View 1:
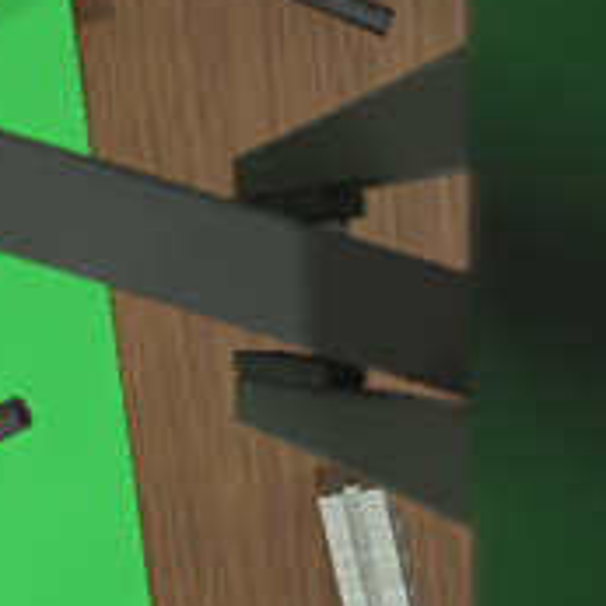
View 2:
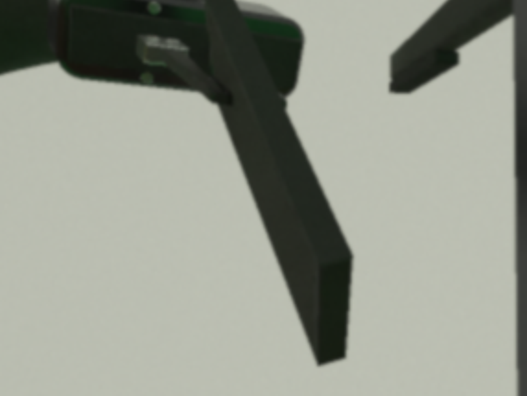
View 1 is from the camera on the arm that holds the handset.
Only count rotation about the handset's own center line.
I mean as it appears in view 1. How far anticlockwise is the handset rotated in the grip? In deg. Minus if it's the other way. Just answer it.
-18
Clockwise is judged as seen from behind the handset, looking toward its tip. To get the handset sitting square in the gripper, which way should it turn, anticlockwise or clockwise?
Anticlockwise
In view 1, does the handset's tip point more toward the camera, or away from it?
Away
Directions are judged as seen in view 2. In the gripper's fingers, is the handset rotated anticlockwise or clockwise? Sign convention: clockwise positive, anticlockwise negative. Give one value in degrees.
-18
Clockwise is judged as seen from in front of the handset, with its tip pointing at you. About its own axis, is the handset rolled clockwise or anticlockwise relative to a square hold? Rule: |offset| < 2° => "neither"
Anticlockwise
